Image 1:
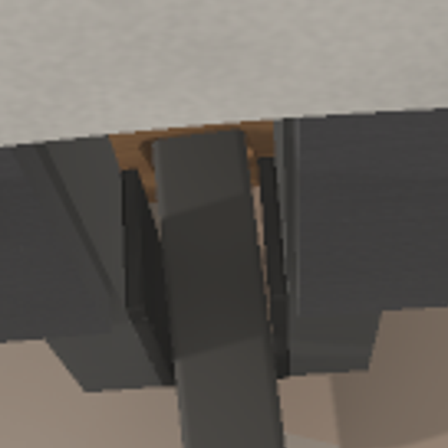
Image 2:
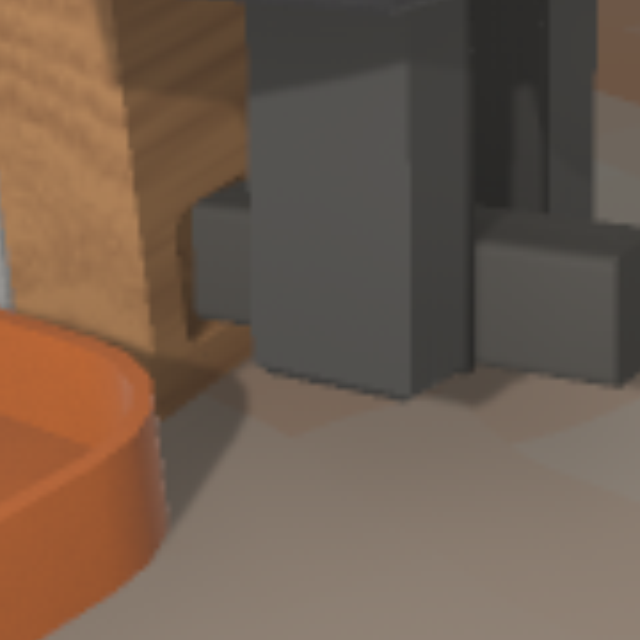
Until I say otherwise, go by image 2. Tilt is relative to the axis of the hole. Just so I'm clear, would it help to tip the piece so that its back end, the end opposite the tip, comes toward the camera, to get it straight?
Yes

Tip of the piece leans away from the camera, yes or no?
No

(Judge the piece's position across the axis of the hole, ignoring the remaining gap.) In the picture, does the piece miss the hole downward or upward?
It misses upward in the picture.

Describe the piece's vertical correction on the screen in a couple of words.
Move it down

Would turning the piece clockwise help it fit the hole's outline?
No.
